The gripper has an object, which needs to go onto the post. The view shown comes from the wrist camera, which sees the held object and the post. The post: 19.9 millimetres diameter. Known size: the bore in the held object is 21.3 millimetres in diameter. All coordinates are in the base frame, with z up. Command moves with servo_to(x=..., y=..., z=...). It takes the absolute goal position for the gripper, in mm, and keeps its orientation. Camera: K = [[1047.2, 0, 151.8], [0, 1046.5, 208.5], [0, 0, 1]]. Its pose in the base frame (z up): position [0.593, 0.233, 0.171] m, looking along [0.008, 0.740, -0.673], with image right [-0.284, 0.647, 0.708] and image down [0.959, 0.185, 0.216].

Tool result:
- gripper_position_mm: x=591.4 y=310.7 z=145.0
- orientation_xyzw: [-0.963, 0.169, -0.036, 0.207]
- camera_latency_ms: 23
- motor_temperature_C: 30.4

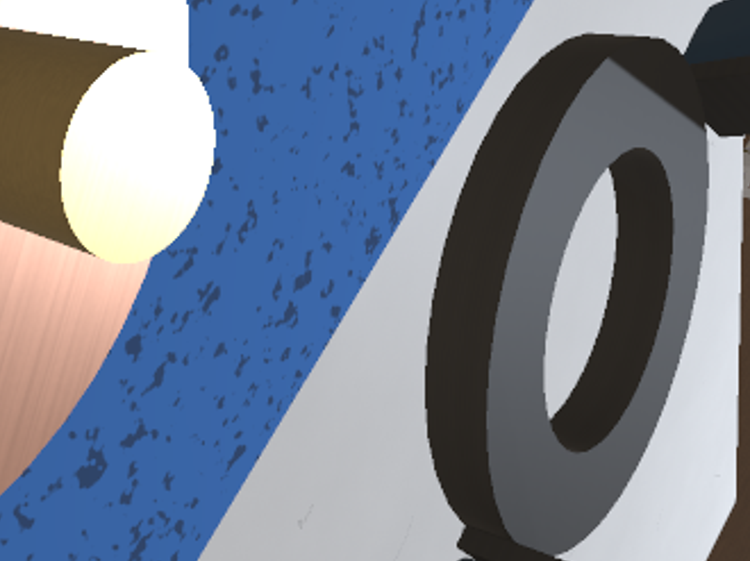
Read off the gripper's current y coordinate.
310.7 mm
